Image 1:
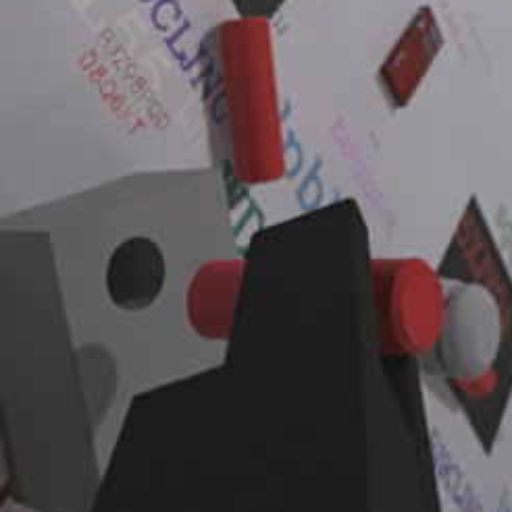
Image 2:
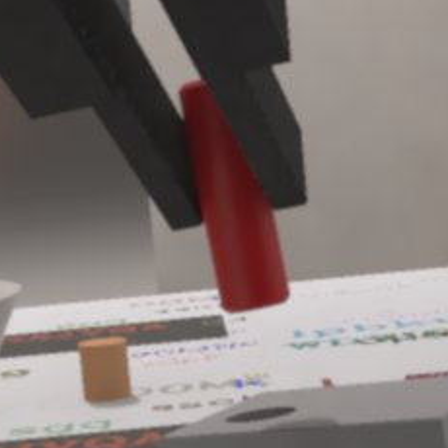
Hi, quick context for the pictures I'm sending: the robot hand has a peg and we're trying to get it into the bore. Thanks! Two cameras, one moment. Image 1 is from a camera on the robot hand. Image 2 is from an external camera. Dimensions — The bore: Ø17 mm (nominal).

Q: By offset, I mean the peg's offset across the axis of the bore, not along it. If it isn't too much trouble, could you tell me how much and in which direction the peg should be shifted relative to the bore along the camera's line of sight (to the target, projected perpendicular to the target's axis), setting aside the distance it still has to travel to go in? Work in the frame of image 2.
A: 3 mm away from the camera
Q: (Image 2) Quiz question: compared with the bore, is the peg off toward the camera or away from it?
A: Toward it
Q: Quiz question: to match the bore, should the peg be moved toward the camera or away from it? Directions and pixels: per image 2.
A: Away from it
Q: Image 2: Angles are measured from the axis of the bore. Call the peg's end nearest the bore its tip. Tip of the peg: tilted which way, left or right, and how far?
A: 2.0° to the right
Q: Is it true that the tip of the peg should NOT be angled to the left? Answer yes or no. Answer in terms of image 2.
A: no
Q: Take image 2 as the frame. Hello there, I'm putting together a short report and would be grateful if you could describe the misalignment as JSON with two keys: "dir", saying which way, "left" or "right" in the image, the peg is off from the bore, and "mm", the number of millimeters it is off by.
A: {"dir": "right", "mm": 3}
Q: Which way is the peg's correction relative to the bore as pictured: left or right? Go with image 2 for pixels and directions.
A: Left
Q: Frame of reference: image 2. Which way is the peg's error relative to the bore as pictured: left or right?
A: Right
